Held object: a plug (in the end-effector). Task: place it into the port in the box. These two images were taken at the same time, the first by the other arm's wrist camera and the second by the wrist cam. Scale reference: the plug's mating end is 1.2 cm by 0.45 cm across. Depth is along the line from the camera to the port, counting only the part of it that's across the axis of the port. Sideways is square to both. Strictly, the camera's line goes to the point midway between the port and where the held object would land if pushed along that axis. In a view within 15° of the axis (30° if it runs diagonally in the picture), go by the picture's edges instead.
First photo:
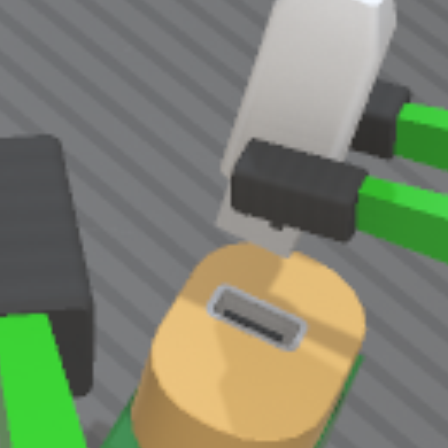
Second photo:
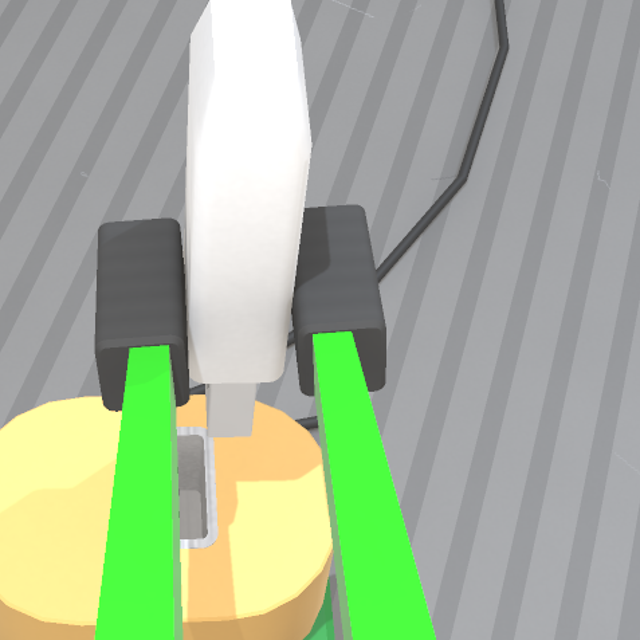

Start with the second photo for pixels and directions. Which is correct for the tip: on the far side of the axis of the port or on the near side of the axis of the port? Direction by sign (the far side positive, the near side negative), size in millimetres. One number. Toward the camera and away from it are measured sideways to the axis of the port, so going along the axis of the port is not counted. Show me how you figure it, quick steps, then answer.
The second photo: tip at (226, 389), port at (181, 486)
The first photo: tip at (256, 234), port at (256, 317)
Let g be the gap along the axis, d the offset away from the second photo's camera, and s the offset to the right in the second photo
s ≈ 4.2 mm
In the second photo it looks 10.1 mm out along the axis: 0.5 g + 0.86 d - 0.02 s = 10.1
In the first photo it looks 11.5 mm out along the axis: 0.69 g + 0.15 d + 0.71 s = 11.5
Solving: g = 11.2 mm, d = 5.3 mm
Answer: 5.3
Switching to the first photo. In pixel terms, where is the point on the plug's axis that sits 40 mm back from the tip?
(328, 34)
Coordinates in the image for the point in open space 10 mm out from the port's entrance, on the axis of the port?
(273, 273)
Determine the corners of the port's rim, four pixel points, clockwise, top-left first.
(224, 288), (302, 325), (289, 347), (211, 310)
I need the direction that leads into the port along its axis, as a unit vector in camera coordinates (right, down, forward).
[-0.13, 0.67, 0.73]
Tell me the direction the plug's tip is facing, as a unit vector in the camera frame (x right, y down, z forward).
[-0.13, 0.67, 0.73]
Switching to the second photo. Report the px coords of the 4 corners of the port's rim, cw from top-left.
(155, 436), (203, 434), (208, 538), (157, 540)
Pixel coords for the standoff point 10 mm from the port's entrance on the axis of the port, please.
(182, 436)
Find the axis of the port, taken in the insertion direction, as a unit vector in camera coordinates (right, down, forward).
[-0.08, 0.61, 0.79]
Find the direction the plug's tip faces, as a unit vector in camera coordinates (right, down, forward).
[-0.08, 0.61, 0.79]
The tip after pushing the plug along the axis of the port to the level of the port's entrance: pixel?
(222, 446)
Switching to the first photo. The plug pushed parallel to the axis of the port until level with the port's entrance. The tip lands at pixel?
(238, 284)
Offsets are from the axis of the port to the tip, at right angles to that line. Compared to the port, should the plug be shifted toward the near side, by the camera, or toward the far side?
Toward the near side, 5.2 mm.
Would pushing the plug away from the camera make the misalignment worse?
Yes
